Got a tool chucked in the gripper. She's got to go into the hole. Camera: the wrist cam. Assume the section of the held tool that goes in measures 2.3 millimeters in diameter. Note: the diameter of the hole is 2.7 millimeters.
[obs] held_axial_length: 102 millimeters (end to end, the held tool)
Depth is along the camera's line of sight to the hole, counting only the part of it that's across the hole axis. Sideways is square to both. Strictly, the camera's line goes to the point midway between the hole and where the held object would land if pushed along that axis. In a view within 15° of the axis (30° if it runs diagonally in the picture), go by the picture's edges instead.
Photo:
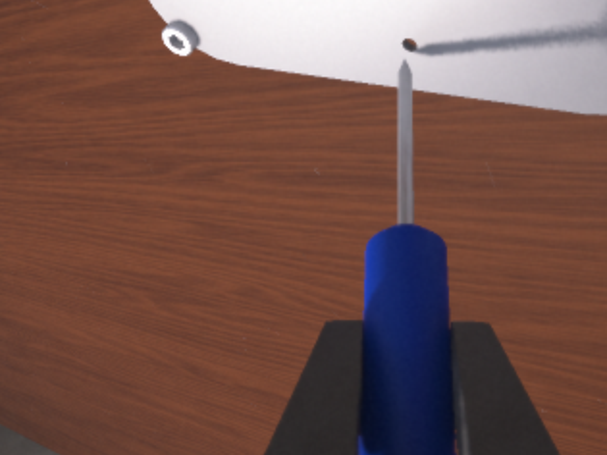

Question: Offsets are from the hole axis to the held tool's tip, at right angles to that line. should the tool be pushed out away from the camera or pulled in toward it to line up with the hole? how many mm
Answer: pulled in toward the camera, 1.8 mm
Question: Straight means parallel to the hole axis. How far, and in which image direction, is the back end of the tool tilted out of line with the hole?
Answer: 20° to the right
